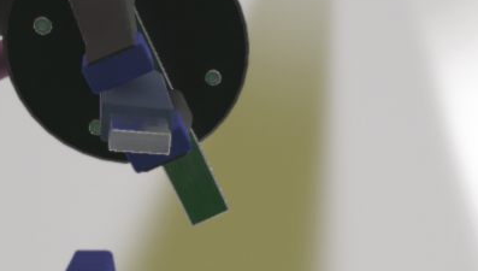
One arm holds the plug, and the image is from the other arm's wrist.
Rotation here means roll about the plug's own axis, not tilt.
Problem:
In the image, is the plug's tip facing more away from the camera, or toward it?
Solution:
toward
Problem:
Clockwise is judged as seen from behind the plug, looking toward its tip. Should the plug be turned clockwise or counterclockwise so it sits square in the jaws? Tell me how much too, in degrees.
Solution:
clockwise, 30 degrees
